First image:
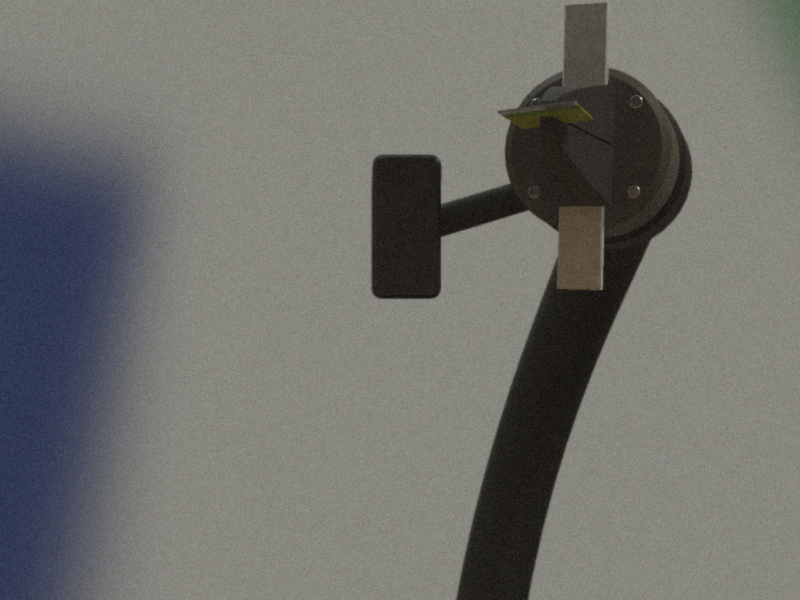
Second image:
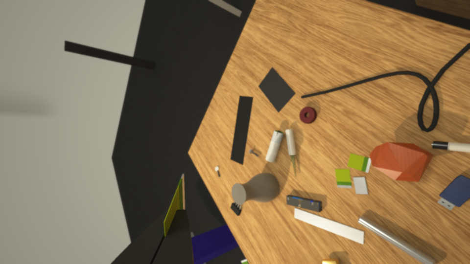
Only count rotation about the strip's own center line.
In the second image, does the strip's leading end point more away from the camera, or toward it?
Away

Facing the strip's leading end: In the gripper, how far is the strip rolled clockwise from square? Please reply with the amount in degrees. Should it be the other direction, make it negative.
-5.7

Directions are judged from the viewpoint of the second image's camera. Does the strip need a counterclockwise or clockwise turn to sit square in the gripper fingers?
Counterclockwise
